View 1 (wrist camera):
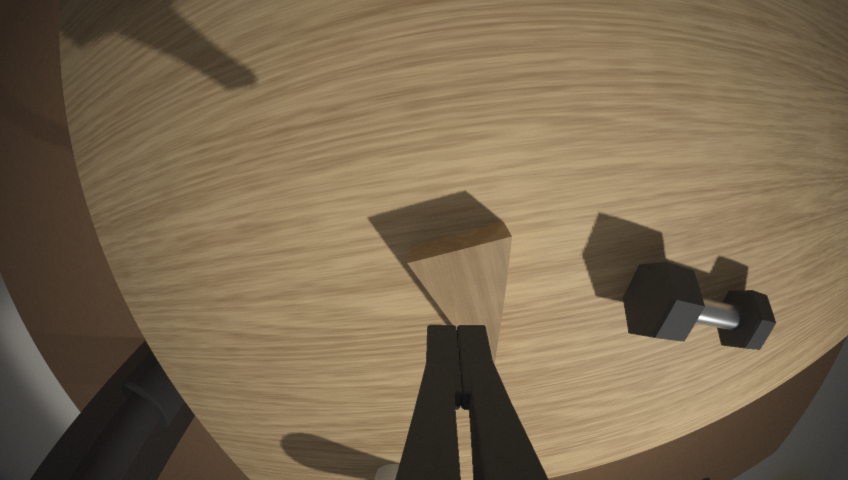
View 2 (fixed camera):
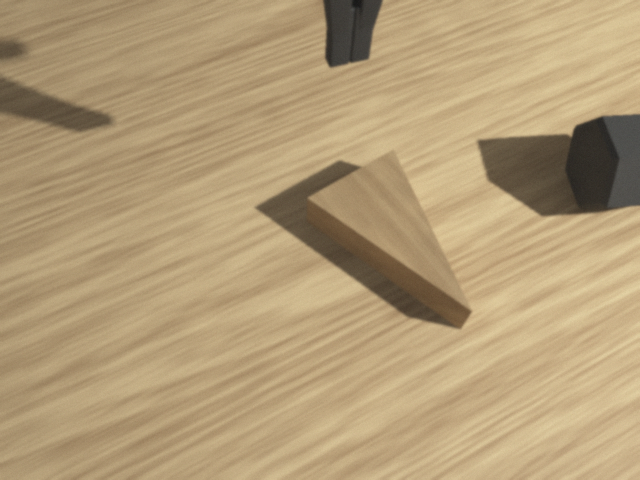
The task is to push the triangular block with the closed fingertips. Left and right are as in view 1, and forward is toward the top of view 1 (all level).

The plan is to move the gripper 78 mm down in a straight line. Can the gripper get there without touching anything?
Yes.
